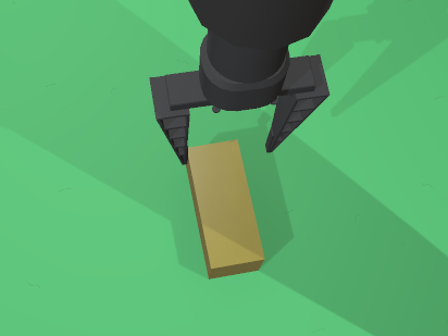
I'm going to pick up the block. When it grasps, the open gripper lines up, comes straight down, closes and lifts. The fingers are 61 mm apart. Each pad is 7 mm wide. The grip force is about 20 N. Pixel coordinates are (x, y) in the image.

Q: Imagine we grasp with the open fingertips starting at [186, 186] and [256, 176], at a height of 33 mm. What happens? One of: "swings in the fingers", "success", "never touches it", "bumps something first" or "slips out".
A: success
